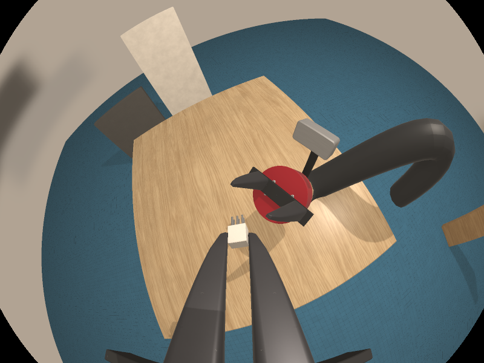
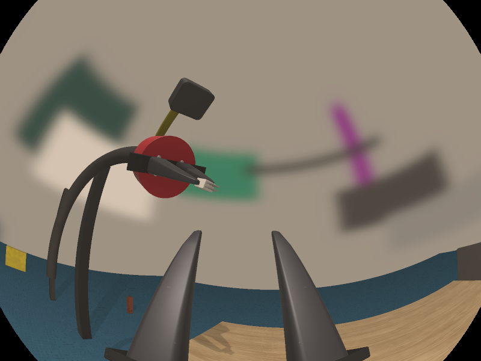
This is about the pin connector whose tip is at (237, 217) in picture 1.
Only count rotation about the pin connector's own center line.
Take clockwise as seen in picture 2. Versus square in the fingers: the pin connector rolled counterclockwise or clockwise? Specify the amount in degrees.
Clockwise, 16 degrees
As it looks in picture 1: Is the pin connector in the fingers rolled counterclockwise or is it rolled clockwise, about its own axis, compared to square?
Counterclockwise
